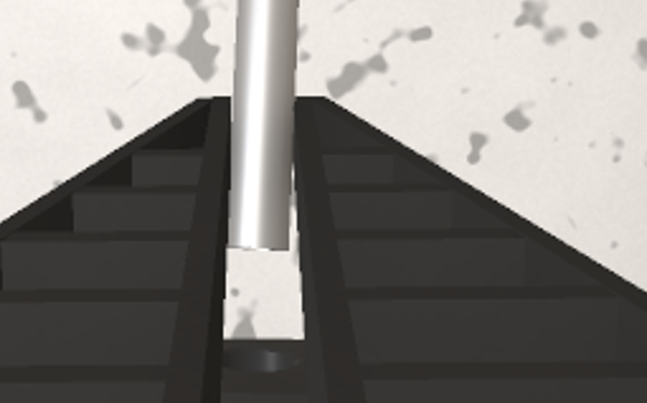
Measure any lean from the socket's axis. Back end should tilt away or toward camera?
toward

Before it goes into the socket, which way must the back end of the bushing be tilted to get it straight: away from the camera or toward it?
The back end must be tilted 13° toward the camera.

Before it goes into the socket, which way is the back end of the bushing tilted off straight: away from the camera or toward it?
The back end is tilted 13° away from the camera.

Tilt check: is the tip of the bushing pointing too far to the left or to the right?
left

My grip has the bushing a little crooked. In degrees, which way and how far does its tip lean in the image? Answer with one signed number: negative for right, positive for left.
2°

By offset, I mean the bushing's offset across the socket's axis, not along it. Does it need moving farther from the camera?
No.
